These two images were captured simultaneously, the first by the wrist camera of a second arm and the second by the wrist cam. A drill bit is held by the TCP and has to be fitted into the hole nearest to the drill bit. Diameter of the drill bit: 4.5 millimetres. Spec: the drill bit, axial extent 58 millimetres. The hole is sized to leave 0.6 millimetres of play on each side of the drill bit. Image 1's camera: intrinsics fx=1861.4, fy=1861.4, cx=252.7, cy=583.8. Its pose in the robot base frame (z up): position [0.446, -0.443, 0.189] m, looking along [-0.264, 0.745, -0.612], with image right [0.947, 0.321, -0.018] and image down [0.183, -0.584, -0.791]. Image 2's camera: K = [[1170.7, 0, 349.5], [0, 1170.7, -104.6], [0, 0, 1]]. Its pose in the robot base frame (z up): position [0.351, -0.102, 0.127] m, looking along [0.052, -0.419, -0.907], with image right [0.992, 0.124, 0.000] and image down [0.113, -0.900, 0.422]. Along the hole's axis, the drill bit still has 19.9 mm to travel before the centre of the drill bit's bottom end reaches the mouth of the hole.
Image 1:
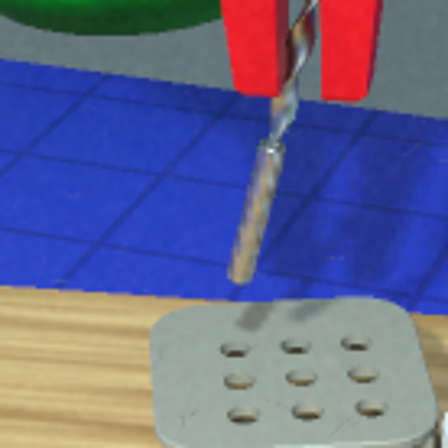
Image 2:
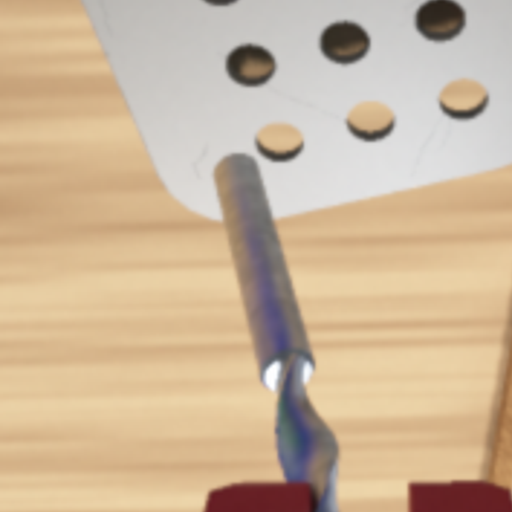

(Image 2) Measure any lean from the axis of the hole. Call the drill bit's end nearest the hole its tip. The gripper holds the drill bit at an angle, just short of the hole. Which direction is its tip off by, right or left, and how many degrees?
Left, 14 degrees

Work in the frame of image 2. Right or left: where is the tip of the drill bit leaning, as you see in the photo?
left

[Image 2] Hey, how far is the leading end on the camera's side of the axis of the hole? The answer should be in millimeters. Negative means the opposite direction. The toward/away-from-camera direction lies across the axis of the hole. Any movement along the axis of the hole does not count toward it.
1

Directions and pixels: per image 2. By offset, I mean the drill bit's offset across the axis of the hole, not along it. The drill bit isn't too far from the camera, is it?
No, it isn't.

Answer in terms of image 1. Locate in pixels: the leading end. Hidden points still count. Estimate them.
[238, 278]

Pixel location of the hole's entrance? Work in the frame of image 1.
[239, 381]

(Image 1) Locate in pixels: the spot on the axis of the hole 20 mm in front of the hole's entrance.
[236, 281]

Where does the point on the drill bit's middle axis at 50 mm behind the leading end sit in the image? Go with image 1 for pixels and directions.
[309, 6]

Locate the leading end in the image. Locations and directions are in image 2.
[235, 169]

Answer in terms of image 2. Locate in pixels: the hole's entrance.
[250, 65]

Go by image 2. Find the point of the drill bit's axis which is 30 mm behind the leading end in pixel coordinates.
[299, 413]

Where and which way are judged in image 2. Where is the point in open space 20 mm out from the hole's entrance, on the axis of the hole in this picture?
[234, 178]

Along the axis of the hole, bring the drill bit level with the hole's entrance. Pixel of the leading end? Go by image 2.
[250, 57]

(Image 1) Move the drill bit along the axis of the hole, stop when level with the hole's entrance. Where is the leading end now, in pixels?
[241, 378]
